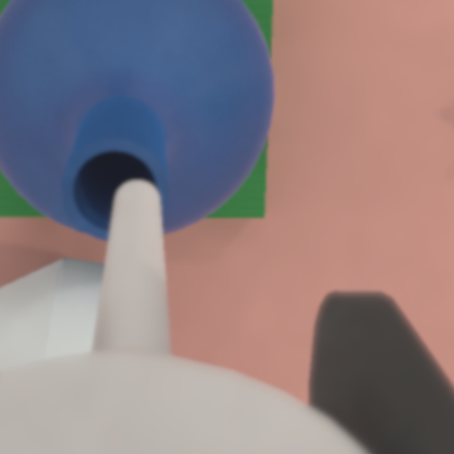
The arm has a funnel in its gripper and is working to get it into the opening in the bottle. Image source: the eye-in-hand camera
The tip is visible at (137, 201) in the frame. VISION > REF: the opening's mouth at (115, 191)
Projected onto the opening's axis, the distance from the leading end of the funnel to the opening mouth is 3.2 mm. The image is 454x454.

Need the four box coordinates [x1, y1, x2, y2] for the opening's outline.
[73, 150, 156, 230]
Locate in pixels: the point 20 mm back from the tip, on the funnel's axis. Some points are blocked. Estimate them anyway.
(134, 275)
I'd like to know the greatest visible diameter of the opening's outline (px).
84
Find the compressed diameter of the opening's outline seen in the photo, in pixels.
80
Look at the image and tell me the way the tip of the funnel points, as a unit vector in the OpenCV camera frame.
[0.02, -0.32, 0.95]
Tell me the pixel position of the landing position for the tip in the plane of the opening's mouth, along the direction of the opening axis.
(137, 193)
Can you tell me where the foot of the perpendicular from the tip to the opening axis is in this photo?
(114, 199)
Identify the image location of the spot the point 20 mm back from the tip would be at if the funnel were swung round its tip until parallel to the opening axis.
(135, 262)
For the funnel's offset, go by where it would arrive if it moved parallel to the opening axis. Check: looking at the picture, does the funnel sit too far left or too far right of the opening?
Too far right
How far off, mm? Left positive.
-3 mm
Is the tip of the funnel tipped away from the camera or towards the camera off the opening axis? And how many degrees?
4° towards
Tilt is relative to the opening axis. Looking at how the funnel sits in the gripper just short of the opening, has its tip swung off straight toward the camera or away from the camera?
Its tip has swung 4° toward the camera.
